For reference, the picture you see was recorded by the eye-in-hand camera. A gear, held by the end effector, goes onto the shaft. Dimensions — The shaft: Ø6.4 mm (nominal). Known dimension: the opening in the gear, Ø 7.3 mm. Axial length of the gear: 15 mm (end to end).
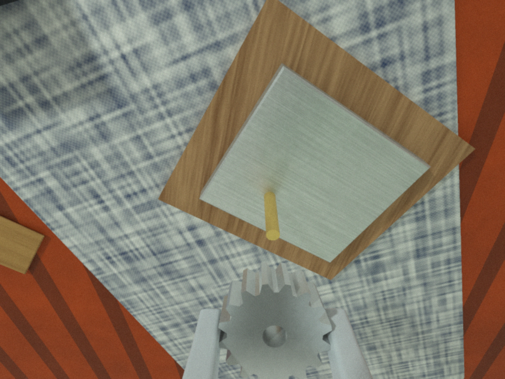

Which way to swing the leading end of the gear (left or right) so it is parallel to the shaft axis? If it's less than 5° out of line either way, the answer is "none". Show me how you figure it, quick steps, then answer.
Leading end at (272, 308)
10 mm back along its center line: (273, 326)
If it were straight, that would be at (273, 335)
The difference has a component of 0.7 px right
At about 3.19 px/mm, that's 0.7 / 3.19 = 0.2 mm
Its tail end leans asin(0.2 / 10) = 1° that way, so its leading end points left
=> none

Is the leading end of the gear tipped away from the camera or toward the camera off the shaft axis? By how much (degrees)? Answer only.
Away, 22°

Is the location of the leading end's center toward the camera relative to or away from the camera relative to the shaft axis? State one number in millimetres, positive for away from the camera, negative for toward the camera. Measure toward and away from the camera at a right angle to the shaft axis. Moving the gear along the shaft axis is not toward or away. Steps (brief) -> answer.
Leading end at (272, 308), shaft at (273, 235)
Gap along the axis ≈ 41.3 mm
Pushed straight on, it lands at (267, 230)
Its miss has a component of 5.0 px toward the camera
Scale that way ≈ 1.67 px/mm
Offset = 5.0 / 1.67 = 3.0 mm
=> -3.0
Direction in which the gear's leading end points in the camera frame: [0.01, -0.18, 0.98]
